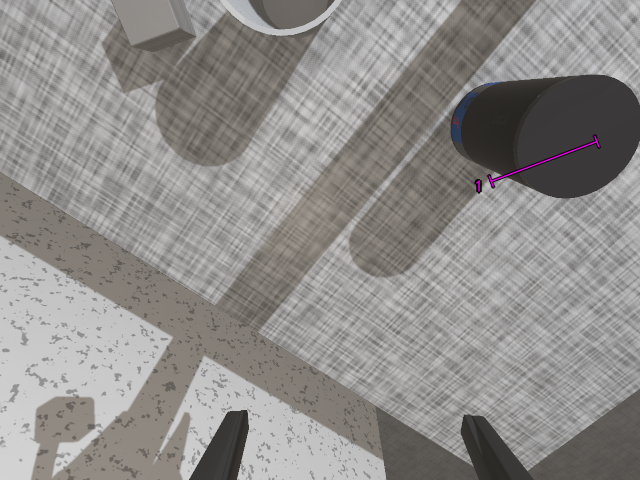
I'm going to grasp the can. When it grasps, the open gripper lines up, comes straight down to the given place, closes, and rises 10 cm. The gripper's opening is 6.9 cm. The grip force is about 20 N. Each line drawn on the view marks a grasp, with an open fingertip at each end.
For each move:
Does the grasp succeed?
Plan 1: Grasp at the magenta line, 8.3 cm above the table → Yes
